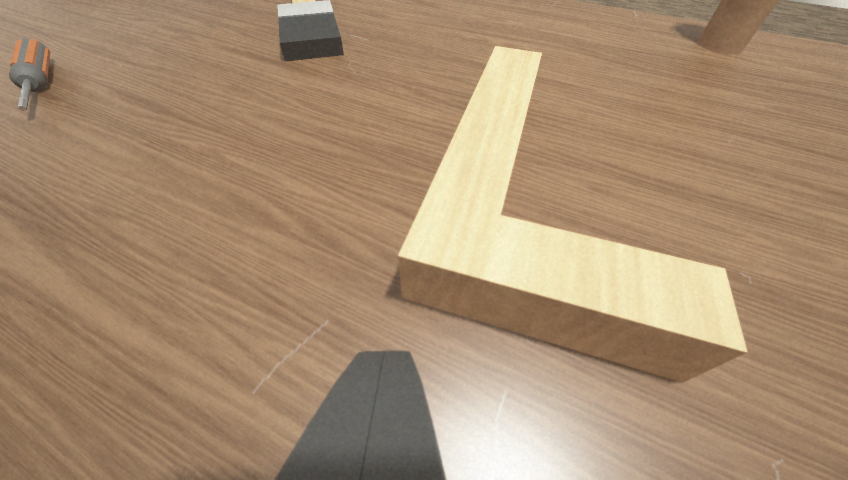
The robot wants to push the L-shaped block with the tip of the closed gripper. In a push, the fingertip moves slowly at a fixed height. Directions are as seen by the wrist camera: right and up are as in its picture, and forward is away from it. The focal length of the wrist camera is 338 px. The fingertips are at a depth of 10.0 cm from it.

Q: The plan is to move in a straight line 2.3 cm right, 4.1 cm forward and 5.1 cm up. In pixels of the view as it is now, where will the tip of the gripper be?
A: [452, 199]

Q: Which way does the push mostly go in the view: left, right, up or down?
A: up

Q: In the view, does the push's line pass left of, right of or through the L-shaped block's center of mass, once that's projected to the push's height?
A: Left of it

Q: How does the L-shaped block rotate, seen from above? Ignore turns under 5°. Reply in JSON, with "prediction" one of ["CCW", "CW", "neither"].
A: {"prediction": "CW"}

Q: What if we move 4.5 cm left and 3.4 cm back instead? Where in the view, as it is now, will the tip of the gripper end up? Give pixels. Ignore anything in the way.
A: [134, 414]
